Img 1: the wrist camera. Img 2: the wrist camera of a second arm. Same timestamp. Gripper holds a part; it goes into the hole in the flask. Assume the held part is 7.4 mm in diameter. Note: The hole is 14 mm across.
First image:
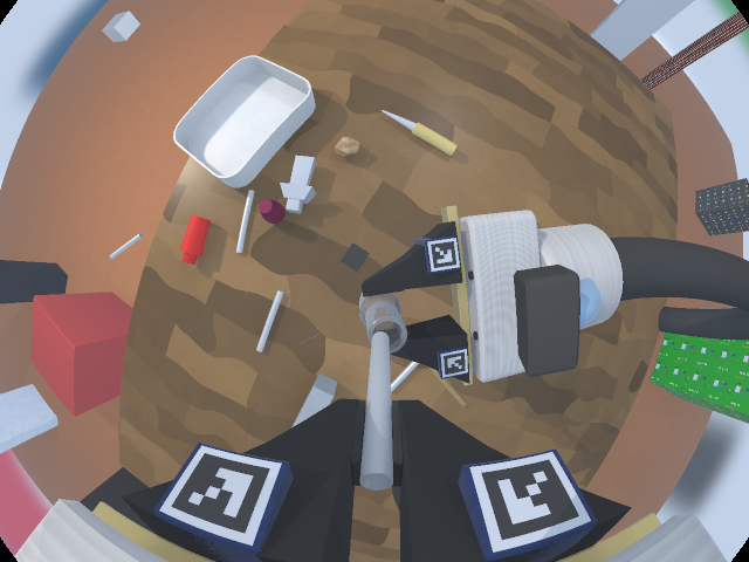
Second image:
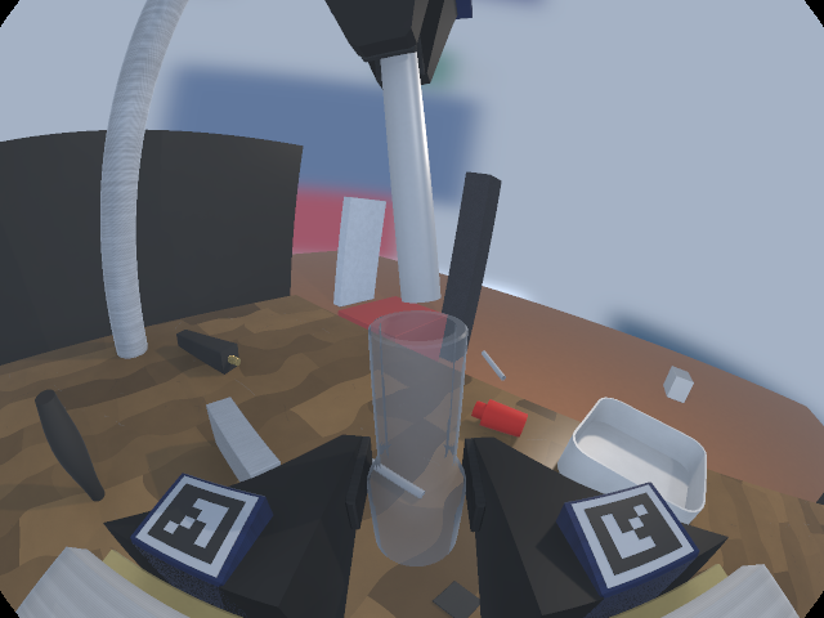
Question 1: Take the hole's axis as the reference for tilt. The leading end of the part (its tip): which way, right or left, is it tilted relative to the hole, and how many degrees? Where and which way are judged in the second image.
Right, 5°

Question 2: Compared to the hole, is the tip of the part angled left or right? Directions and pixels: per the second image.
Right.

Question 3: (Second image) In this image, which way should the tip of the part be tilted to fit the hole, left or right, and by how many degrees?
Left, 5 degrees

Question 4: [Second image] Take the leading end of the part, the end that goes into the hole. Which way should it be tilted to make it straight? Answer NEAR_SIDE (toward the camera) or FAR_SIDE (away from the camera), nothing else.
FAR_SIDE

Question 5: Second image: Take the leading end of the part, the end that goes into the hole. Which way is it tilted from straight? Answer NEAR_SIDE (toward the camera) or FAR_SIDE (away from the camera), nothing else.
NEAR_SIDE

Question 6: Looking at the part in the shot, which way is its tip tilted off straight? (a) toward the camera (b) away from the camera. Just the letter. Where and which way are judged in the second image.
a

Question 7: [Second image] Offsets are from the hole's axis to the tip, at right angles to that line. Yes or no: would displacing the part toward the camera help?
Yes

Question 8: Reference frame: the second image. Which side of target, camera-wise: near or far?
Far.

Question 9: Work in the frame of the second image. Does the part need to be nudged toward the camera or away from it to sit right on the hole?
Toward it
